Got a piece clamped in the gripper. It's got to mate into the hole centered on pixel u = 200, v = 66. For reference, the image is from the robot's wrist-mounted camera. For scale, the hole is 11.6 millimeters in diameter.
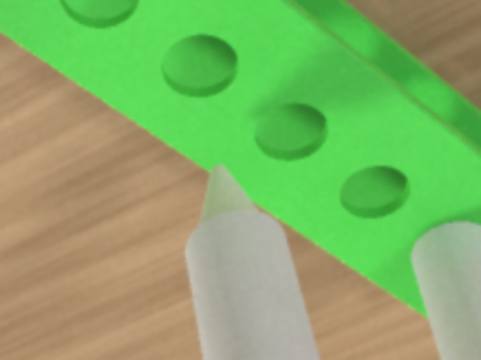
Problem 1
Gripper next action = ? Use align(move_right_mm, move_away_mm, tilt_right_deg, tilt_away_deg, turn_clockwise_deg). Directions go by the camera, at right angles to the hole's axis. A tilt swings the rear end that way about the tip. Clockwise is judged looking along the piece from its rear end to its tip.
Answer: align(-1.0, -13.4, -4, -1, 0)

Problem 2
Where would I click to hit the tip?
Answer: (218, 170)

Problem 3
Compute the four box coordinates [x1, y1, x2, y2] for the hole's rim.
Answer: [161, 34, 238, 97]

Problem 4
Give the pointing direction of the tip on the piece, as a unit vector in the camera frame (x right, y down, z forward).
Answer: [-0.09, -0.60, 0.80]

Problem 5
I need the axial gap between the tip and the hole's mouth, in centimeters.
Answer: 0.84 cm

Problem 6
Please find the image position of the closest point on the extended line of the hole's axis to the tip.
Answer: (203, 100)

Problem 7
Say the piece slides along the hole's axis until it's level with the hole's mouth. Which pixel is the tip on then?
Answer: (214, 135)
